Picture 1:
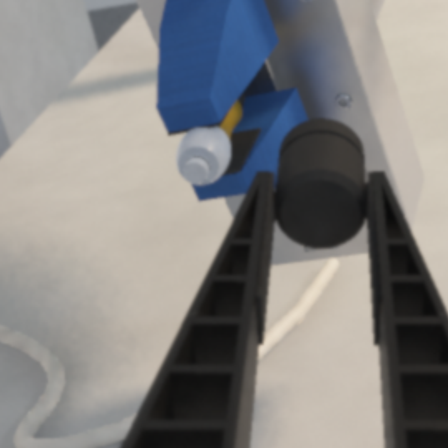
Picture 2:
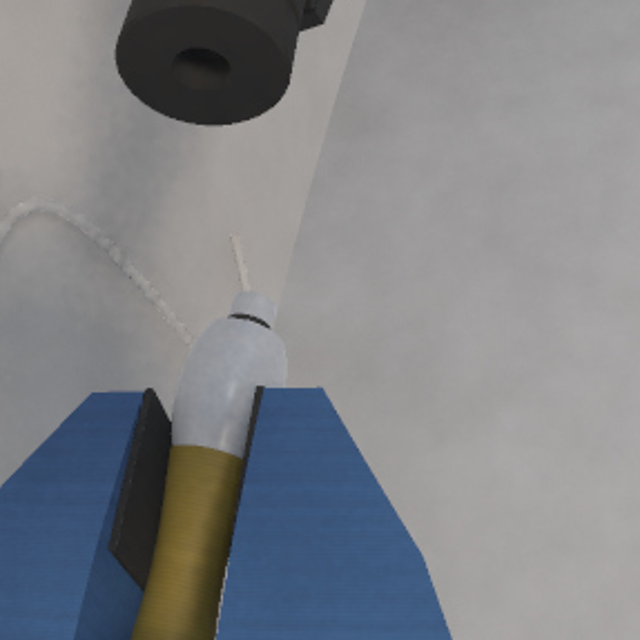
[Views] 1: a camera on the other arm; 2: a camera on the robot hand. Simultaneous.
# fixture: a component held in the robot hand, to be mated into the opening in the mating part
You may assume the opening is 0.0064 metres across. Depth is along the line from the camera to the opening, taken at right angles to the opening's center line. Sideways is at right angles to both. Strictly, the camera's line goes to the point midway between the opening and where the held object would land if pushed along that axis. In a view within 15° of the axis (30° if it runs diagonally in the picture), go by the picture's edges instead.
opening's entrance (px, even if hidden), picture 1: (321, 155)
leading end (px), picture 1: (194, 173)
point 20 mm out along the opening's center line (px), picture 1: (322, 114)
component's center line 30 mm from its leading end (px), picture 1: (214, 131)
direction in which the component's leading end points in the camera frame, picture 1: [-0.04, 0.39, -0.92]
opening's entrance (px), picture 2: (201, 69)
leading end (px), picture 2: (255, 302)
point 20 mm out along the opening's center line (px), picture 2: (163, 230)
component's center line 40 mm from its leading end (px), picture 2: (177, 620)
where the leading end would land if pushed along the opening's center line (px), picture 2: (264, 237)
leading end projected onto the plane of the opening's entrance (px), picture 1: (189, 195)

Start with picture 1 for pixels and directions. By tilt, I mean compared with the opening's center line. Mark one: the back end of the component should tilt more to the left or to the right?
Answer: left

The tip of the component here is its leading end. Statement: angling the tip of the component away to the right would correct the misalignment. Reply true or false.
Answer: true

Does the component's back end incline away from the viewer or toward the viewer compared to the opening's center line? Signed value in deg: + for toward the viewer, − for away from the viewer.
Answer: -8

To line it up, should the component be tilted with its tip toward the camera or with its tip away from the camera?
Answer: Tilt it 8° with its tip away from the camera.

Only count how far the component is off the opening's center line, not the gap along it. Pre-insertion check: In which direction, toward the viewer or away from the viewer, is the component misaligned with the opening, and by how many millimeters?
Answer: Away from the viewer, 14.6 mm

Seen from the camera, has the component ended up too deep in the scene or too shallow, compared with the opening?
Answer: Too deep
